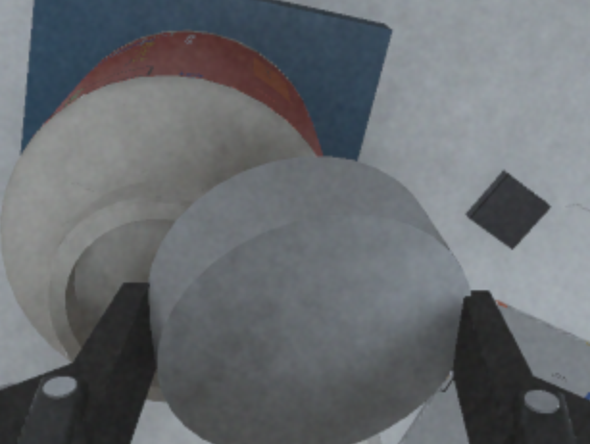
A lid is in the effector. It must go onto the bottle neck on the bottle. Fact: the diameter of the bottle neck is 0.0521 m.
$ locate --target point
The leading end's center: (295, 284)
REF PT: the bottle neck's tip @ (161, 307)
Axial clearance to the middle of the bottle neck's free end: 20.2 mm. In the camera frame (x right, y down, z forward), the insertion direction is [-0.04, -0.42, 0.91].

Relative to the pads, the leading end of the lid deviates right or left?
Left

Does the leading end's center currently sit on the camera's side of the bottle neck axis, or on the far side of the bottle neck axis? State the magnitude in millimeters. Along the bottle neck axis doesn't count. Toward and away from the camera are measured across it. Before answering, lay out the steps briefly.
Leading end at (295, 284), bottle neck at (161, 307)
Gap along the axis ≈ 20.2 mm
Pushed straight on, it lands at (289, 244)
Its miss has a component of 69.2 px towards the camera
Scale that way ≈ 4.09 px/mm
Offset = 69.2 / 4.09 = 16.9 mm
So: Camera's side, 16.9 mm

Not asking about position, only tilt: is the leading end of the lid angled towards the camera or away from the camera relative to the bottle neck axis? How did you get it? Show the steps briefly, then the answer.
Leading end at (295, 284)
10 mm back along its center line: (307, 317)
If it were straight, that would be at (298, 308)
The difference has a component of 9.7 px away from the camera
At about 4.81 px/mm, that's 9.7 / 4.81 = 2.0 mm
Its tail end leans asin(2.0 / 10) = 12° that way, so its leading end points towards the camera
So: Towards

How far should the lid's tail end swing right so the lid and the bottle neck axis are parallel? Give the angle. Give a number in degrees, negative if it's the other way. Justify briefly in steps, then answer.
Leading end at (295, 284)
10 mm back along its center line: (307, 317)
If it were straight, that would be at (298, 308)
The difference has a component of 10.2 px right
At about 5.4 px/mm, that's 10.2 / 5.4 = 1.9 mm
Its tail end leans asin(1.9 / 10) = 11° that way, so its leading end points left
So: -11

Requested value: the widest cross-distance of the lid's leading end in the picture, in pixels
294 px

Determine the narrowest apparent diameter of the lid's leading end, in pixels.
223 px

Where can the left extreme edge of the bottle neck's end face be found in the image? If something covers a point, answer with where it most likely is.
(48, 303)

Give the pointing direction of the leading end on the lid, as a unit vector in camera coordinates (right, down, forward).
[-0.21, -0.60, 0.77]
